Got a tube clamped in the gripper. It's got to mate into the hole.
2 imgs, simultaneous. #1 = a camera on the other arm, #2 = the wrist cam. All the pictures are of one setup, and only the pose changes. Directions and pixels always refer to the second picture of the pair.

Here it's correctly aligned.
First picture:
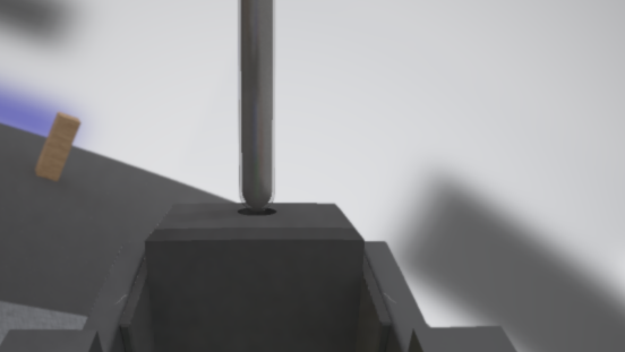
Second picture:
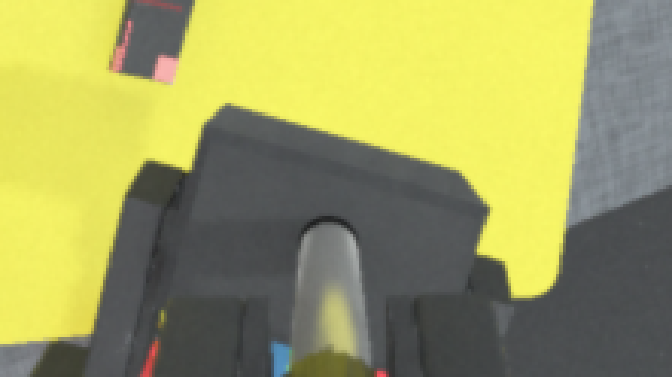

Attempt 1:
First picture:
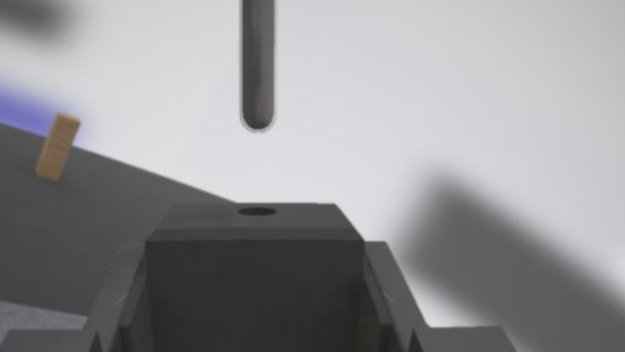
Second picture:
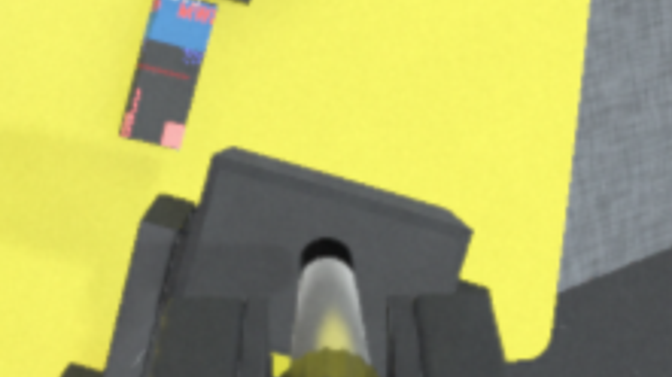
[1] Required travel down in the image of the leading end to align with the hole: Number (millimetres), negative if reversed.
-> -0.5
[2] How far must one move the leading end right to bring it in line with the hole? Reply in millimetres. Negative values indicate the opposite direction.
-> -0.2
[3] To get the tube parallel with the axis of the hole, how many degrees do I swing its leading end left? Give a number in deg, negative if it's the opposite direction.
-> 0

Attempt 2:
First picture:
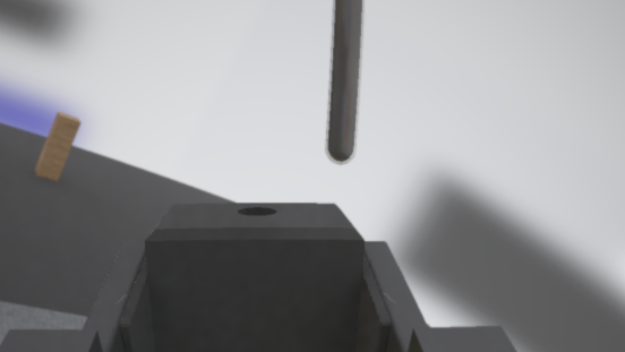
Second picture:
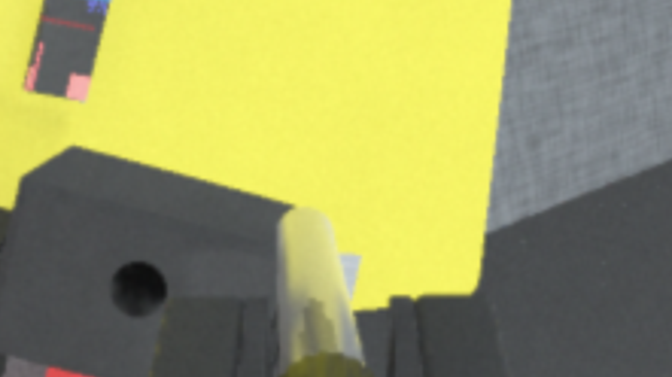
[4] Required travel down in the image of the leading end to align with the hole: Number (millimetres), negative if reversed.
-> 11.7
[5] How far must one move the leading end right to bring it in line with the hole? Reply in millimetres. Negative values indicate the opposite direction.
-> -28.1
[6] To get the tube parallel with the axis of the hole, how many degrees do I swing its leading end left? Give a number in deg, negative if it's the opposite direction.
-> -2

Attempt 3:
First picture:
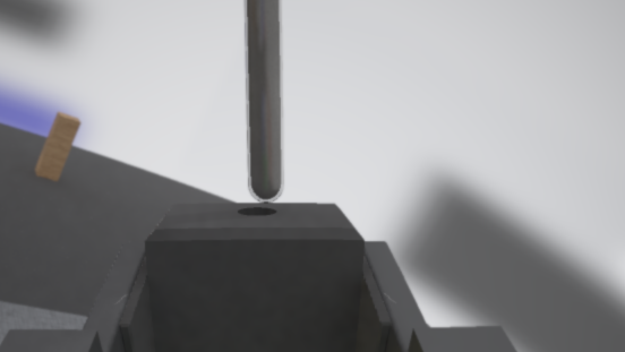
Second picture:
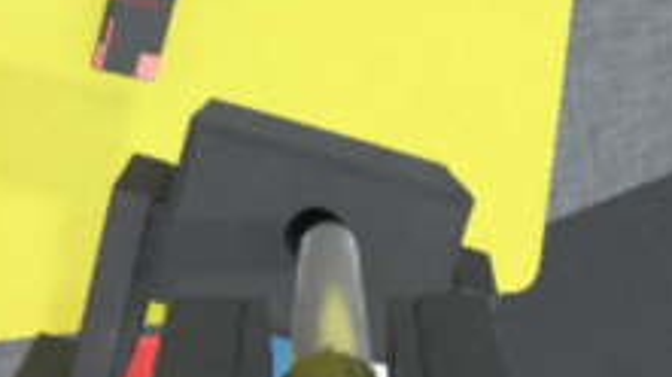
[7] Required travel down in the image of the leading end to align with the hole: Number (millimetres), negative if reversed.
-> -1.1
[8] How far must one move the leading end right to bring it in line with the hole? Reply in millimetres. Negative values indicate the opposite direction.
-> -2.0
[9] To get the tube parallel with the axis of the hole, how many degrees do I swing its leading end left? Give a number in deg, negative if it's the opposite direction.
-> 1
